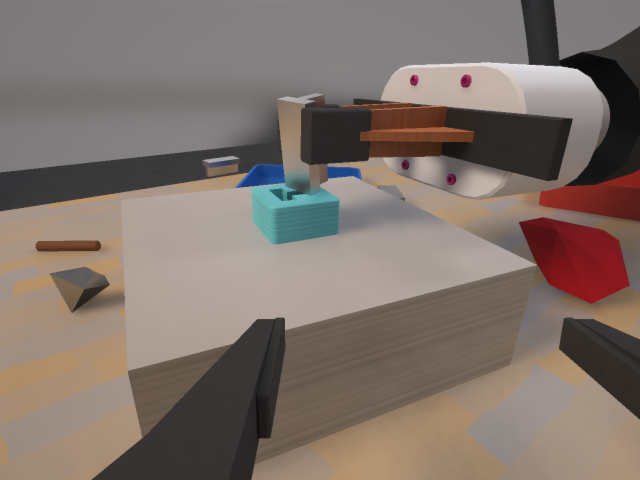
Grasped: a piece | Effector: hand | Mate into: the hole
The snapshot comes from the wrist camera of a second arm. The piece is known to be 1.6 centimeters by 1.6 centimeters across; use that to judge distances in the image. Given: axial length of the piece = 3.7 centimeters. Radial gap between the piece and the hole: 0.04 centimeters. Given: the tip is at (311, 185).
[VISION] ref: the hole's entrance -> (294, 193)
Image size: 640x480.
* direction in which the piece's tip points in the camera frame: [0.05, 0.86, 0.52]
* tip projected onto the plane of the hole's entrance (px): (311, 188)
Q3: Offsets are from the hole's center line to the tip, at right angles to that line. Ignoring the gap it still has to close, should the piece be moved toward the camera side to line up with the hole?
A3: Yes
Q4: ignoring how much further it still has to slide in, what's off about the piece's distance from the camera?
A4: it's too far
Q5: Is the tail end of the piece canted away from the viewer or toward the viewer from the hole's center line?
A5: toward
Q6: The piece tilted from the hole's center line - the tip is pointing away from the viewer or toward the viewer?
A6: away
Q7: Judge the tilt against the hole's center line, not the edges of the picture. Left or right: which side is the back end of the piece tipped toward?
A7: Left
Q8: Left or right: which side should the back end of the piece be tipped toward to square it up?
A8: Right
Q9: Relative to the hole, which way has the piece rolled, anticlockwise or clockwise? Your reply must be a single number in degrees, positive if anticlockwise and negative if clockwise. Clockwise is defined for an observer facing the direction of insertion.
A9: 20
